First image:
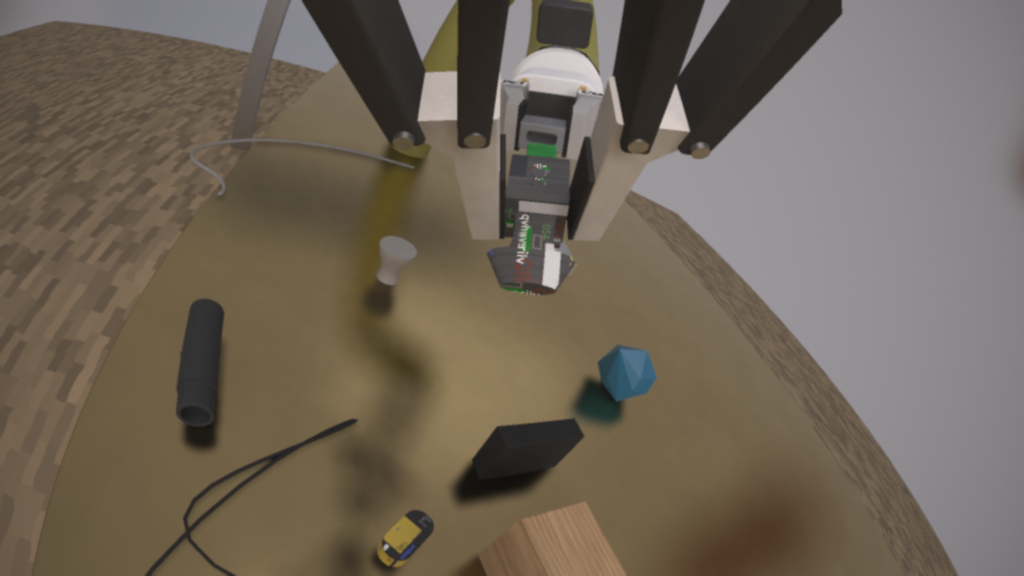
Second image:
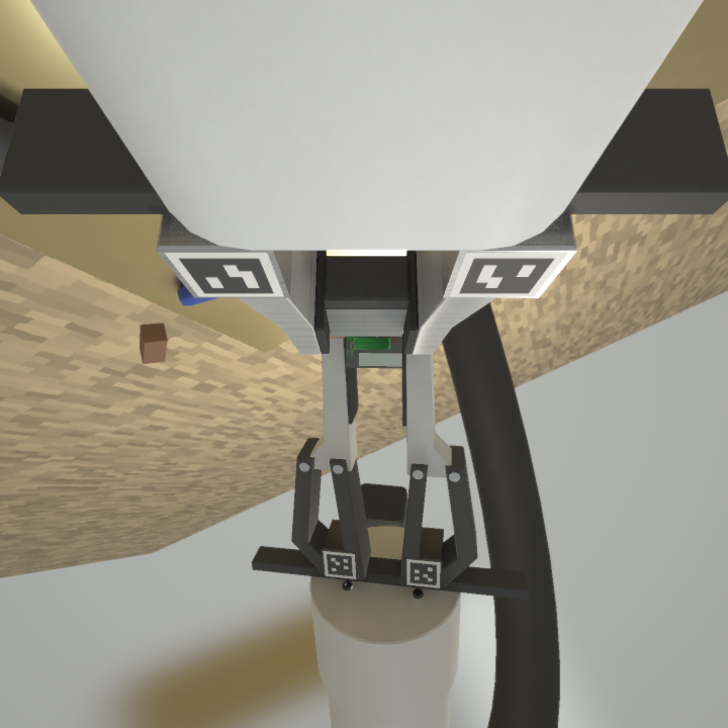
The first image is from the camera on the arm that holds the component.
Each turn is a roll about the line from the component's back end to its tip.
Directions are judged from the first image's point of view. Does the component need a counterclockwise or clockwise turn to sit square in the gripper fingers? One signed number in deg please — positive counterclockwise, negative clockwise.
0
